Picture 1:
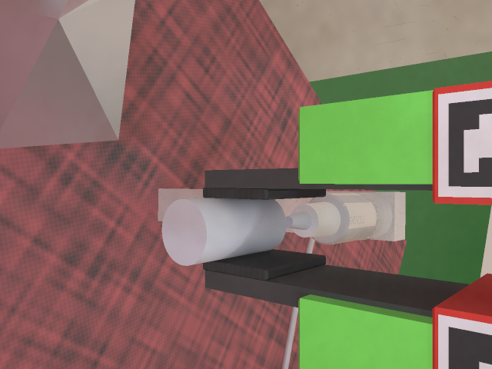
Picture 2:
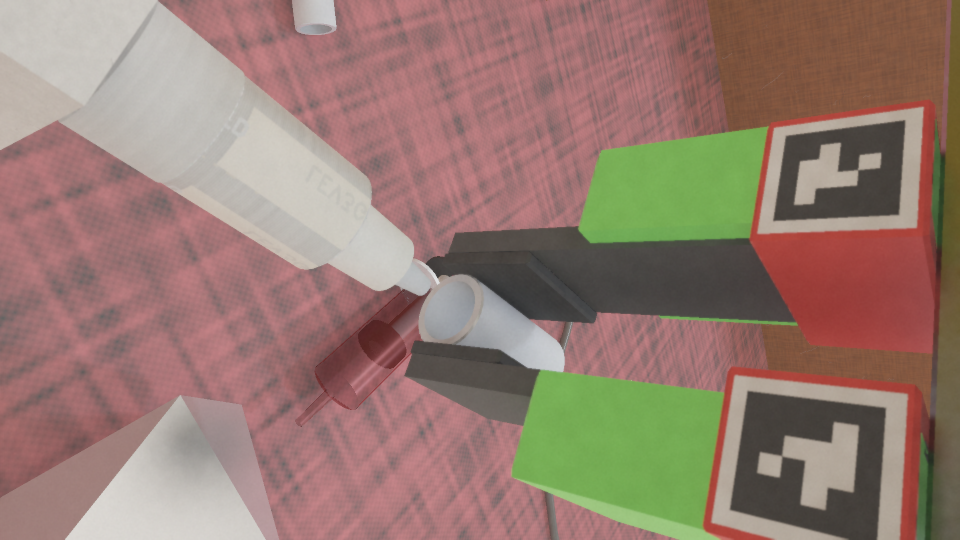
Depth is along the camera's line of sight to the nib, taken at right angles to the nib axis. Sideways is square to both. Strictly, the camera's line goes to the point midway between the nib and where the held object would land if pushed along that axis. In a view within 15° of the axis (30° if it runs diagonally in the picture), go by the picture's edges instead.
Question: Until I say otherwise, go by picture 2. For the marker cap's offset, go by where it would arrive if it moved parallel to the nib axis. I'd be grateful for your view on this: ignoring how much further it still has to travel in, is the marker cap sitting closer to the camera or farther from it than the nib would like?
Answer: farther
